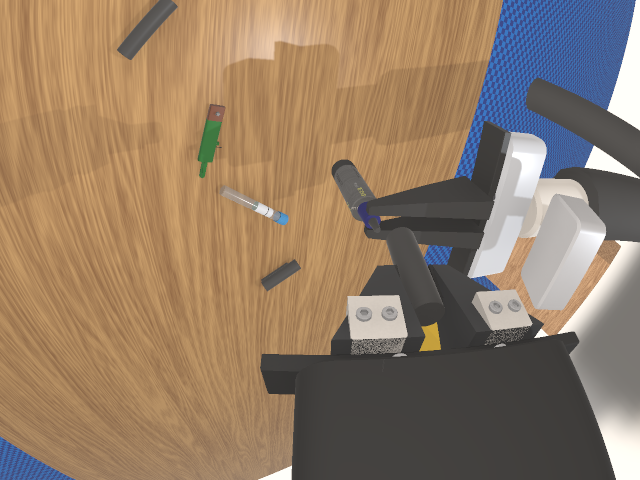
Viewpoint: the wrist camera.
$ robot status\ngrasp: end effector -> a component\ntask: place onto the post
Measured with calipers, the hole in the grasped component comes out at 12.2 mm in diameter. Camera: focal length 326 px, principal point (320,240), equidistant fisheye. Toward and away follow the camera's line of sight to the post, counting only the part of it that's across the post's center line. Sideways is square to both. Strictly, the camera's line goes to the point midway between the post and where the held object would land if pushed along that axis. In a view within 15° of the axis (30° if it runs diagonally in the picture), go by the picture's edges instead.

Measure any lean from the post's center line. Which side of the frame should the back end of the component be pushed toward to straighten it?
Right
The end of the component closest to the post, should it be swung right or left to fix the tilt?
It should be swung left.
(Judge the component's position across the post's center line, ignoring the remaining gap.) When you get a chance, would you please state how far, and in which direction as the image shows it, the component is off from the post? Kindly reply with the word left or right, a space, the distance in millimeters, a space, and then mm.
right 7.9 mm
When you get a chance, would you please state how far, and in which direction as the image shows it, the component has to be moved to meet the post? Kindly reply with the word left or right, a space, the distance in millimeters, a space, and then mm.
left 7.9 mm
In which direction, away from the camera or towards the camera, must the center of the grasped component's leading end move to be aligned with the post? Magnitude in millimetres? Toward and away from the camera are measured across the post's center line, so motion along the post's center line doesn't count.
10.2 mm away
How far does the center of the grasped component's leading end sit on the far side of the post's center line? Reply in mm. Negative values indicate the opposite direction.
-10.2
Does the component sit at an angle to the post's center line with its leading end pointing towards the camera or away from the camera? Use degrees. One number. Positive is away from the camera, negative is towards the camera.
5
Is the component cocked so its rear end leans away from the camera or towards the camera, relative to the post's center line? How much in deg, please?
5 deg towards
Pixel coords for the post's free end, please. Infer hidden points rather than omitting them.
(377,230)
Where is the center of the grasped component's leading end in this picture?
(400,238)
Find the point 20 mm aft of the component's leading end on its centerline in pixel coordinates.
(409,265)
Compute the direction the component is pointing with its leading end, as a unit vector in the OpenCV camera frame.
[-0.03, -0.59, 0.81]
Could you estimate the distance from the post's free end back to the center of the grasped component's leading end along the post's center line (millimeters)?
26.1
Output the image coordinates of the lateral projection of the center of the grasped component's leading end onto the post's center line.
(393,259)
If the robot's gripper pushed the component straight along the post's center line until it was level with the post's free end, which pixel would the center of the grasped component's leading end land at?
(382,211)
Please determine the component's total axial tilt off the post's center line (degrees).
8
